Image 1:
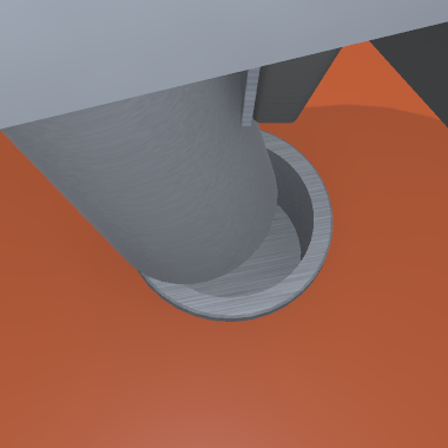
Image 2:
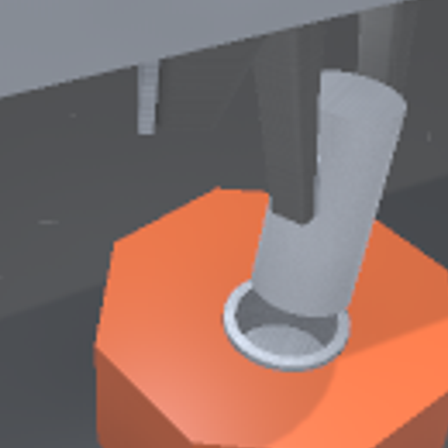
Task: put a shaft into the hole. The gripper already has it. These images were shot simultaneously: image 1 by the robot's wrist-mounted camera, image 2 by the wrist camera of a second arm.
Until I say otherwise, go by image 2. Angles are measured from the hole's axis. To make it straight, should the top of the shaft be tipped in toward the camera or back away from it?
It should be tipped 11 degrees in toward the camera.

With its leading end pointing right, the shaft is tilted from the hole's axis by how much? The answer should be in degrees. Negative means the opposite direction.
-5

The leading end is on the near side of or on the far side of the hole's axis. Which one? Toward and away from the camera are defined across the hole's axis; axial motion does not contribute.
far side

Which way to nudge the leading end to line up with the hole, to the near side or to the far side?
near side
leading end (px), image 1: (190, 199)
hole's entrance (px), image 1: (228, 214)
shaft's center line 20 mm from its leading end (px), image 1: (158, 145)
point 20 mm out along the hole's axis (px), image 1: (233, 163)
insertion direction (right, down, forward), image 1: [-0.02, 0.44, 0.90]
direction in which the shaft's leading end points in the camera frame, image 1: [0.20, 0.42, 0.89]
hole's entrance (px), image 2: (286, 317)
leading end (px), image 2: (301, 286)
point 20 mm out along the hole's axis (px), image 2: (293, 267)
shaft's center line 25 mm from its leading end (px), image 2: (320, 211)
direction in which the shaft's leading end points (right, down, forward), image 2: [-0.13, 0.85, 0.50]
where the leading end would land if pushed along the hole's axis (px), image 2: (298, 304)
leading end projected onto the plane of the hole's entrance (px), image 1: (190, 216)

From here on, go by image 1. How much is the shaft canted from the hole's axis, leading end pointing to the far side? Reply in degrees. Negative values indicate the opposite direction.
1

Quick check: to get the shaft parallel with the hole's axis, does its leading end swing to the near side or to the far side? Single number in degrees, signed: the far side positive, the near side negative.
-1
